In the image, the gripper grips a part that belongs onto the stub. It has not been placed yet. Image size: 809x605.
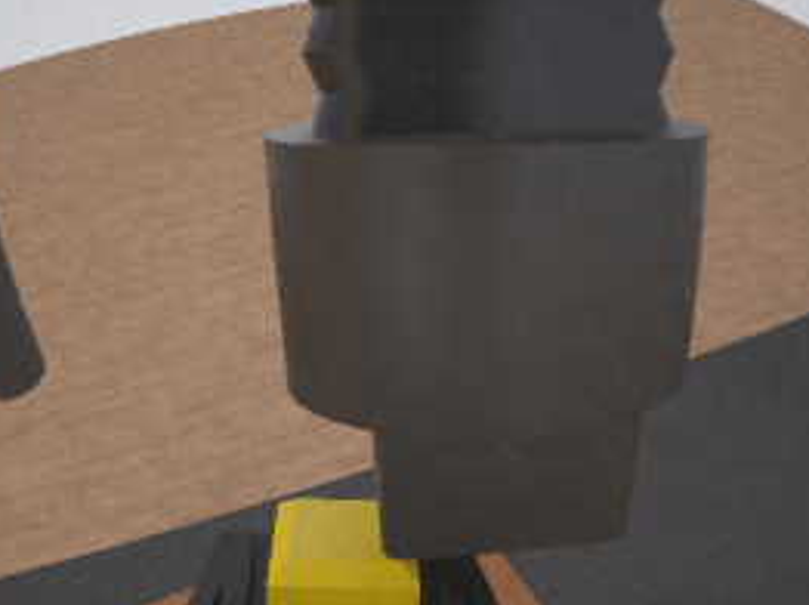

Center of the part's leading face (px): x=488, y=483
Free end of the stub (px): x=344, y=527
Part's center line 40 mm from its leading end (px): x=491, y=73
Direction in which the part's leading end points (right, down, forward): [0.05, 0.91, 0.42]
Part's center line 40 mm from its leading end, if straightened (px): x=522, y=74
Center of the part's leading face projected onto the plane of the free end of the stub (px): x=483, y=527
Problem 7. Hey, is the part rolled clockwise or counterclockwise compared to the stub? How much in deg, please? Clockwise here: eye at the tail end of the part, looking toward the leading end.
Counterclockwise, 0.8°
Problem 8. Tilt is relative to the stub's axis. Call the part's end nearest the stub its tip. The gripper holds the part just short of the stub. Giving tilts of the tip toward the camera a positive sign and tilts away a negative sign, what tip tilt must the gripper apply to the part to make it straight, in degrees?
+3.1°
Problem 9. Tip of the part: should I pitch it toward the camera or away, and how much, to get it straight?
Toward, 3.1°
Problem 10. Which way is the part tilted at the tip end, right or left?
Right
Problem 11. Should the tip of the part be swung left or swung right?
It should be swung left.
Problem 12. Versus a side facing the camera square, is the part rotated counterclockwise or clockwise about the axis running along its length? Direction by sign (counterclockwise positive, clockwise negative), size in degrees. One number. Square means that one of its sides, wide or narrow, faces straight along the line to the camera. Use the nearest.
11.2
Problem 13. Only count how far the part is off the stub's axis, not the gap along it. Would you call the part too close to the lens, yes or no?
No
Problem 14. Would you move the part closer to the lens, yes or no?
Yes
